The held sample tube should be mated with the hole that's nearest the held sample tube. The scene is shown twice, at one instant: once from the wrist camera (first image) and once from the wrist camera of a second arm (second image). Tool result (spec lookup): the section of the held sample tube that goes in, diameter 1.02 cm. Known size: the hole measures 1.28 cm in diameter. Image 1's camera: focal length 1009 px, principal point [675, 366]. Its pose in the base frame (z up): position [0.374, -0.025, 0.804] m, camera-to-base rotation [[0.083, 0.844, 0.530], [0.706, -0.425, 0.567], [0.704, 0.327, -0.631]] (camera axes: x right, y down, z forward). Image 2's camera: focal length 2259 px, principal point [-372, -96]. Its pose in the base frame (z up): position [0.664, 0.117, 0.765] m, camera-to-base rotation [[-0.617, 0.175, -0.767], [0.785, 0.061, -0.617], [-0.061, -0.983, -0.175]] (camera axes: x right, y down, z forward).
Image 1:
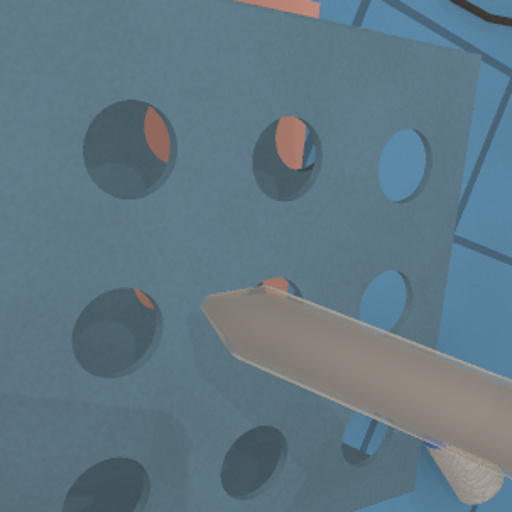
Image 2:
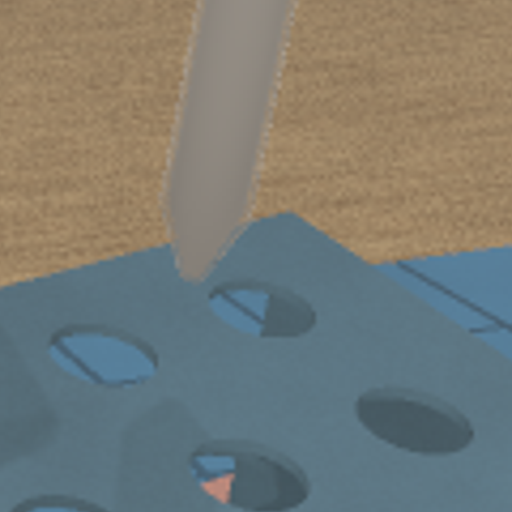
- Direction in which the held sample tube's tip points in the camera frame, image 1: [-0.86, -0.30, 0.41]
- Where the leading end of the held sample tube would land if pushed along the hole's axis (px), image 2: [176, 361]
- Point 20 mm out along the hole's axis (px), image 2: [128, 205]
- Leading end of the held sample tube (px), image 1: [209, 303]
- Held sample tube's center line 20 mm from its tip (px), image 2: [221, 125]
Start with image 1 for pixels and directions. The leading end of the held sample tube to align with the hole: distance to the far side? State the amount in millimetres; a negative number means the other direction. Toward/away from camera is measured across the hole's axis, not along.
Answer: -0.9
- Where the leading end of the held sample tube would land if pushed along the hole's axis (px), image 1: [155, 280]
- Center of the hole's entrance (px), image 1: [119, 333]
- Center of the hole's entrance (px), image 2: [103, 354]
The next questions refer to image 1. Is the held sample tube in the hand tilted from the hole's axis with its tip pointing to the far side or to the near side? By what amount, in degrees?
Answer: 1.3° to the near side
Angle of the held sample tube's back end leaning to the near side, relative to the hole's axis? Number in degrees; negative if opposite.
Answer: -1.3
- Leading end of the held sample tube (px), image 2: [191, 277]
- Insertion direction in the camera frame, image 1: [-0.85, -0.30, 0.43]
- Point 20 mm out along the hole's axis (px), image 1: [217, 379]
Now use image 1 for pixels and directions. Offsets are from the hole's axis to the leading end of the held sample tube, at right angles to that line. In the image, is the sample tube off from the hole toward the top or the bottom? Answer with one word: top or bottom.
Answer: top
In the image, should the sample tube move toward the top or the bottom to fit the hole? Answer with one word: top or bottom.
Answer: bottom
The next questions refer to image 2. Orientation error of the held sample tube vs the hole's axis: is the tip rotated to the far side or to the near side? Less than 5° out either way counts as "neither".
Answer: neither
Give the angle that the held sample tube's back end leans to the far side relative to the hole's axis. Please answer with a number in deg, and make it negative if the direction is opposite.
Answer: -1.1
